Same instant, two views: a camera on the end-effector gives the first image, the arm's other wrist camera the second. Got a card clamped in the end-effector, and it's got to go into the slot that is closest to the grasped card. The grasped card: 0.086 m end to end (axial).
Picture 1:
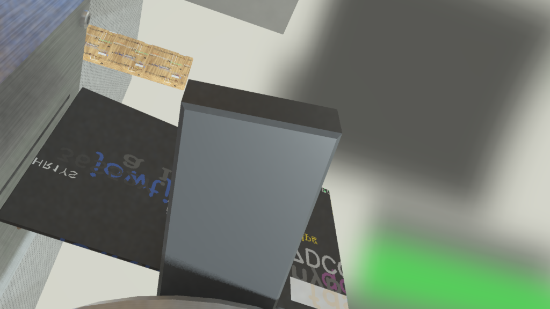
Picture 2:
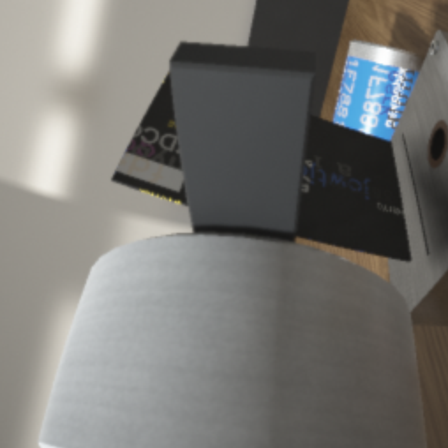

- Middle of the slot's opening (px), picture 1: (31, 148)
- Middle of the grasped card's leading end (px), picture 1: (46, 140)
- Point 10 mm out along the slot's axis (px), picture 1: (72, 159)
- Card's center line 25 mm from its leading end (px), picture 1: (144, 177)
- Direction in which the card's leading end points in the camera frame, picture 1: [-0.88, -0.38, -0.30]
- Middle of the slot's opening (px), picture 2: (414, 186)
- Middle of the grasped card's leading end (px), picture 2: (400, 194)
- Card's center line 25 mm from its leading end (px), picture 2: (332, 175)
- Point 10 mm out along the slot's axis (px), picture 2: (386, 182)
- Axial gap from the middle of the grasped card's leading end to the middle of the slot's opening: 3 mm
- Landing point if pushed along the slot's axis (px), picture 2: (410, 195)
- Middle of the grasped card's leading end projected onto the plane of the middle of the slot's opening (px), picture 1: (31, 136)

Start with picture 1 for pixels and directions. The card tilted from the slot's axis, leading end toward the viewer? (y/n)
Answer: Yes

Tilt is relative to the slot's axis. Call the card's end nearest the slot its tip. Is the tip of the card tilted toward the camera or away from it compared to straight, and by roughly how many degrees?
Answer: Toward the camera, 6°

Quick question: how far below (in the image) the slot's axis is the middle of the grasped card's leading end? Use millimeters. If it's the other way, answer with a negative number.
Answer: -3

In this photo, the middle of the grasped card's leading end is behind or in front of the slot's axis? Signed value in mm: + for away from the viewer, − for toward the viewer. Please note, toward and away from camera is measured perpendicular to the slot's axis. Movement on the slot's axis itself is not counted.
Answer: -3

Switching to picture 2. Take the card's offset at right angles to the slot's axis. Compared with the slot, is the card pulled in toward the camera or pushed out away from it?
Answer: Pushed out
